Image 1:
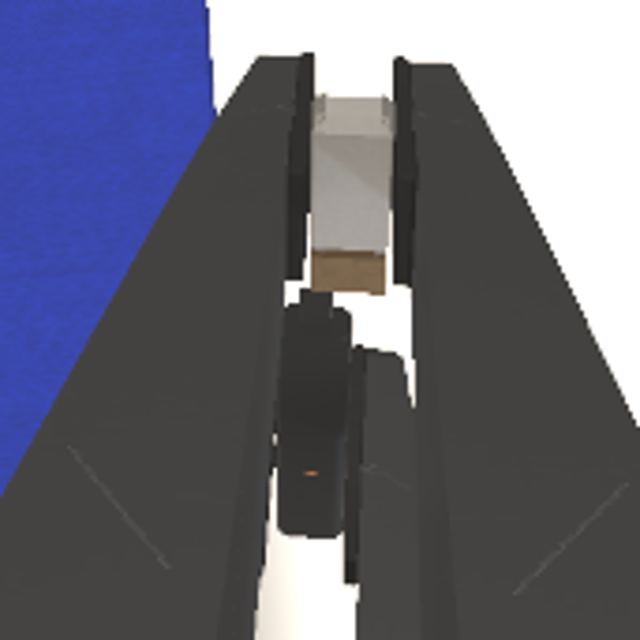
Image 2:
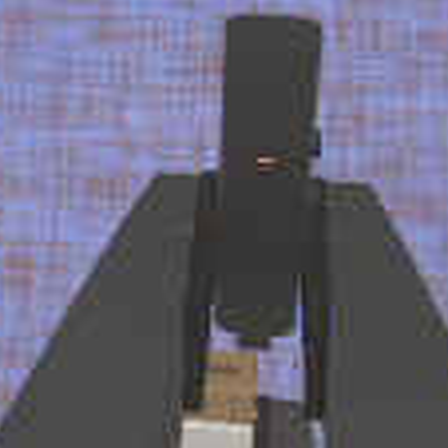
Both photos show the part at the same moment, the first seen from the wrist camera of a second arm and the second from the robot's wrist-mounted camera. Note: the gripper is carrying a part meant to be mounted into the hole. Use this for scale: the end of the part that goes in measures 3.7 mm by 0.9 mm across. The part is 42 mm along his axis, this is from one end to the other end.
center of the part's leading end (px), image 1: (316, 291)
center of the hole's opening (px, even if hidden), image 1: (348, 276)
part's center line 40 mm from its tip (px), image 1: (310, 511)
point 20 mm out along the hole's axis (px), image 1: (345, 395)
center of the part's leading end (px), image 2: (253, 347)
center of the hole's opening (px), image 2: (218, 368)
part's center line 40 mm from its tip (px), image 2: (272, 50)
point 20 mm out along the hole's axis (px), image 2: (222, 235)
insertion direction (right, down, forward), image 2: [0.01, 0.81, 0.58]
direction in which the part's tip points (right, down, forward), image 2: [0.00, 0.81, 0.59]
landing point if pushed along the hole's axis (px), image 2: (252, 367)
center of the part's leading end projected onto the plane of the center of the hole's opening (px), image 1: (316, 270)
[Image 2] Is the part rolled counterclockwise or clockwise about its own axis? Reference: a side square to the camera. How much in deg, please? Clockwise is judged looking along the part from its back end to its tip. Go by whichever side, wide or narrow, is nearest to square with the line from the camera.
Hard to tell from this view: probably between 5° clockwise and 27° counterclockwise. A closer look or another angle would help.
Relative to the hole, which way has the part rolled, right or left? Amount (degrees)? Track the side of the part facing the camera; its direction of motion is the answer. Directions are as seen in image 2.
Can't tell exactly from this view: somewhere between 13° left and 18° right. A closer look or another angle would help.
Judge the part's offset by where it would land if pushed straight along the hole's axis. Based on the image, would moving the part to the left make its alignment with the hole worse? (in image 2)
No
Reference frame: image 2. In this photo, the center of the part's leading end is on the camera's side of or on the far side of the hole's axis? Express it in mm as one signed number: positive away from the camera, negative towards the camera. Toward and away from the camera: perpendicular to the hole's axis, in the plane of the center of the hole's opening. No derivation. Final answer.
0.3
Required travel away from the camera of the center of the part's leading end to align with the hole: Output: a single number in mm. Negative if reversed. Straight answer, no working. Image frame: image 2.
-0.3
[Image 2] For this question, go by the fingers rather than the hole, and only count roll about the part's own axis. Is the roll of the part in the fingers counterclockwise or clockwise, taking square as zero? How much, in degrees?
Unclear from this view: somewhere between 16° clockwise and 16° counterclockwise. A closer look or another angle would help.
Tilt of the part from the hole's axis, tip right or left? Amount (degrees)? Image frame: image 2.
left, 1°
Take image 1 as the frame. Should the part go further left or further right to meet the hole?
right
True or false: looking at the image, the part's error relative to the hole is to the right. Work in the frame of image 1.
False
